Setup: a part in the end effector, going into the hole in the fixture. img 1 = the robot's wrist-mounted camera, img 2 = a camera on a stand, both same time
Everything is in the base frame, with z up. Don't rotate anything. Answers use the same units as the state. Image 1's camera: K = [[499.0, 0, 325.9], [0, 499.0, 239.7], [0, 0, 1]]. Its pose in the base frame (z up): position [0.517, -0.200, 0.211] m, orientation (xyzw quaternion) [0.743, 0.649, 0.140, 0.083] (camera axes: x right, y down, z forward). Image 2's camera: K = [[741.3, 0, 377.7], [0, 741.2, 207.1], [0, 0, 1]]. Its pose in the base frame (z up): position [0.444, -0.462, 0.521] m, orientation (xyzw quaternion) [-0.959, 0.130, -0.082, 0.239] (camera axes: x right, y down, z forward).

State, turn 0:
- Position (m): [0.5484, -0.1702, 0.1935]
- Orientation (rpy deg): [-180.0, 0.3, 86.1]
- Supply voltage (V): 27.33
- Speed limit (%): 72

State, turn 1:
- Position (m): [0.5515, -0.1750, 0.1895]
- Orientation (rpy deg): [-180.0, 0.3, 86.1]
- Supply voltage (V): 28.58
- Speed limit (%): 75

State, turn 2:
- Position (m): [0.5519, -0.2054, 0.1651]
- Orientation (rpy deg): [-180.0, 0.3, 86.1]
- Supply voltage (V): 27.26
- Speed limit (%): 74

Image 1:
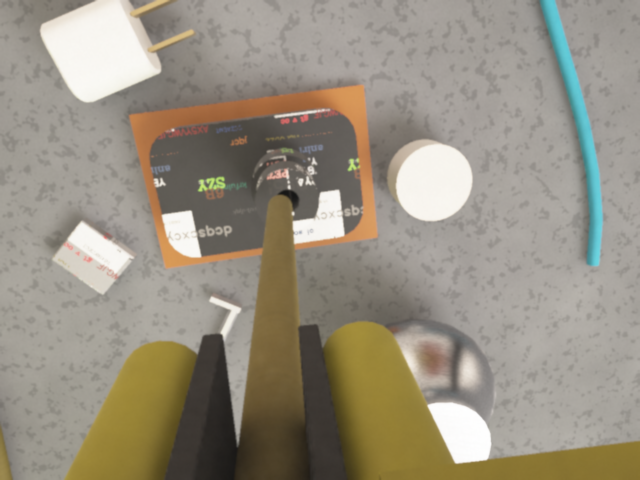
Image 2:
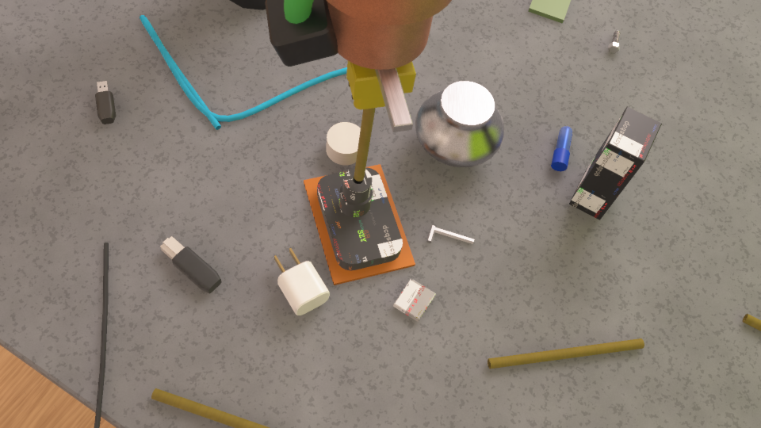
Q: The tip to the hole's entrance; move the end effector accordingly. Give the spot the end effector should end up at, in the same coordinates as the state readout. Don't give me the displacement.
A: [0.5525, -0.2030, 0.1571]

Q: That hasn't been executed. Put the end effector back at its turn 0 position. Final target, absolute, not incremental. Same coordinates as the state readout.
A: [0.5484, -0.1702, 0.1935]

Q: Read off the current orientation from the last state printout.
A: [-180.0, 0.3, 86.1]
